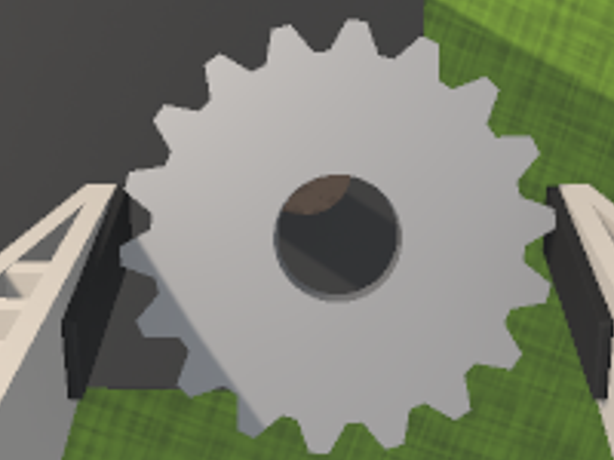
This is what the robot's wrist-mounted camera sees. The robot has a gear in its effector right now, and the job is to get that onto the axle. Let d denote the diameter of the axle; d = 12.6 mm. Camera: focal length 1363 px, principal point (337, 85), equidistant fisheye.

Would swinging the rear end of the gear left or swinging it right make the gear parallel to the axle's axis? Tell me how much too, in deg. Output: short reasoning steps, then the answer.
Leading end at (337, 234)
10 mm back along its center line: (337, 238)
If it were straight, that would be at (358, 238)
The difference has a component of 20.2 px left
At about 8.38 px/mm, that's 20.2 / 8.38 = 2.4 mm
Its rear end leans asin(2.4 / 10) = 14° that way, so its leading end points right
So: right, 14 degrees

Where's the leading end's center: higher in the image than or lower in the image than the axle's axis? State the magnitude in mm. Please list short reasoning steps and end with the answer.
Leading end at (337, 234), axle at (306, 167)
Gap along the axis ≈ 18.1 mm
Pushed straight on, it lands at (305, 229)
Its miss has a component of 61.2 px down in the image
Scale that way ≈ 7.36 px/mm
Offset = 61.2 / 7.36 = 8.3 mm
So: lower, 8.3 mm

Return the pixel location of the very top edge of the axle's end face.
(306, 121)

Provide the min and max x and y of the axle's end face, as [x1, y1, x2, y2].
[261, 121, 351, 213]

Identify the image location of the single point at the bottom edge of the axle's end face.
(306, 214)

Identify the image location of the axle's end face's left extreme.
(261, 167)

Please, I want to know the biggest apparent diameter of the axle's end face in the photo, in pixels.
92 px

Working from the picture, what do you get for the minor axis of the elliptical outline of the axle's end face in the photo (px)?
90 px

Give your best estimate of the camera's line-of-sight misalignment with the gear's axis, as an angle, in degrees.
3 degrees

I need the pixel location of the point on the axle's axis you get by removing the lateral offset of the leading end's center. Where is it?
(339, 167)

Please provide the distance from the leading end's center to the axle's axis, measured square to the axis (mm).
8.3 mm
